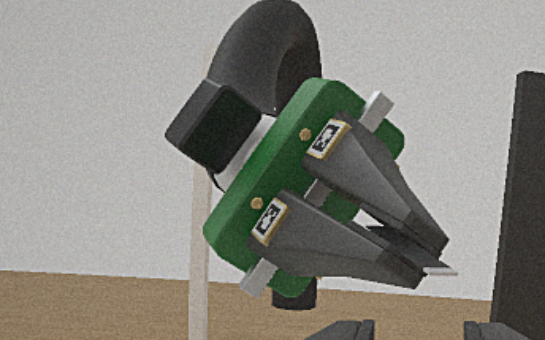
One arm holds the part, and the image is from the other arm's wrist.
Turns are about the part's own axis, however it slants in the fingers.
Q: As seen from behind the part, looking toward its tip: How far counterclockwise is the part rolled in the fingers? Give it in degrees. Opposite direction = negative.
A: -31
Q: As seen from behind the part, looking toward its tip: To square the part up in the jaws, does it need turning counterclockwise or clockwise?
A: counterclockwise
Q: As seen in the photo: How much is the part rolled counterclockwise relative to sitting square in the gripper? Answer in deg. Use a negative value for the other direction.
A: 31
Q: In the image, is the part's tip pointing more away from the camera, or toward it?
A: toward
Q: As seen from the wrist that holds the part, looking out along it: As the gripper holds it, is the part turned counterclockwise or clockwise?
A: clockwise
